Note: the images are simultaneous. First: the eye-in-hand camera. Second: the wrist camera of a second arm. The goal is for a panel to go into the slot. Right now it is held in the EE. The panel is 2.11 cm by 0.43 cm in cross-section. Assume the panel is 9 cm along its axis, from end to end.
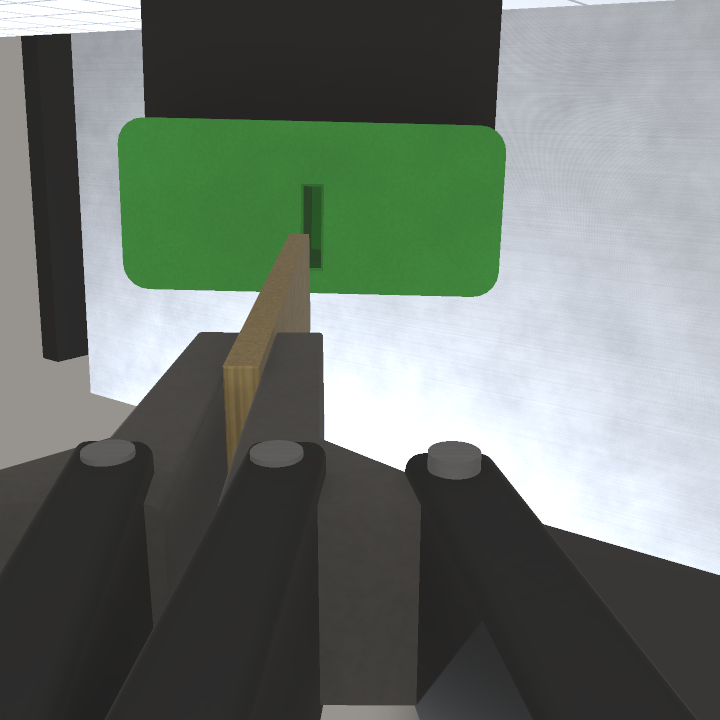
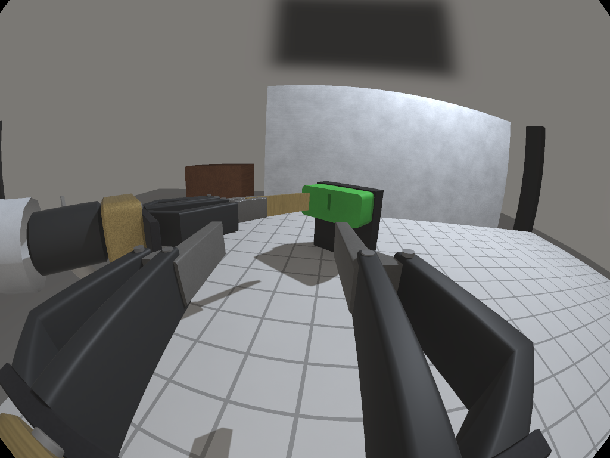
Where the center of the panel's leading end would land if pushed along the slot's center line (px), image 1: [312, 252]
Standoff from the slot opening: 44 mm
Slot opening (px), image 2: [328, 202]

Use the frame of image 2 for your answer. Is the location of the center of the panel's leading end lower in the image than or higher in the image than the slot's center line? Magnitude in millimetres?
6 mm higher

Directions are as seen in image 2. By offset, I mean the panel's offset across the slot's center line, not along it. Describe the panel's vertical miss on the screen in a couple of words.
Too far up
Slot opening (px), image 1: [312, 227]

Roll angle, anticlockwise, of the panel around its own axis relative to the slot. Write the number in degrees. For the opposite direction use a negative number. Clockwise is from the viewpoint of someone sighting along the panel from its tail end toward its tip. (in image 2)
+1
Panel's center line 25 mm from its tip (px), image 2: [293, 202]
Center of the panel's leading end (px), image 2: [308, 201]

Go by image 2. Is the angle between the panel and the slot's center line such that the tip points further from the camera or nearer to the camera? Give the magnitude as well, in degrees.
1° further

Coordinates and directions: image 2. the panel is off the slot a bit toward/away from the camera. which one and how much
toward, 2 mm

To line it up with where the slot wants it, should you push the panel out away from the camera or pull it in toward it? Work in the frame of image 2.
Push out
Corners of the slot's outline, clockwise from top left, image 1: [303, 186], [321, 186], [320, 268], [302, 268]

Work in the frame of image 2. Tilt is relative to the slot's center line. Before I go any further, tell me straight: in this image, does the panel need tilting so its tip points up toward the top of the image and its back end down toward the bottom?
Yes
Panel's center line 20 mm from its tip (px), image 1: [292, 304]
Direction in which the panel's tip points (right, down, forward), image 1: [0.01, -0.29, 0.96]
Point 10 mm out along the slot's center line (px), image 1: [309, 232]
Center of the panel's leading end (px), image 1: [300, 281]
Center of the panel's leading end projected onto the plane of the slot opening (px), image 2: [328, 197]
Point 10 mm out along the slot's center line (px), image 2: [324, 202]
